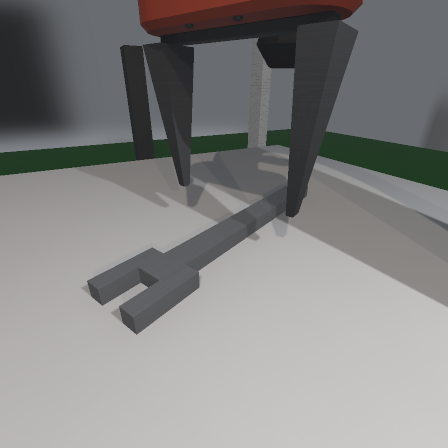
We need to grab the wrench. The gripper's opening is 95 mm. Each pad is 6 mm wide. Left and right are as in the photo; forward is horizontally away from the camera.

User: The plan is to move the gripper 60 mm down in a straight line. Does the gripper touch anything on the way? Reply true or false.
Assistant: true
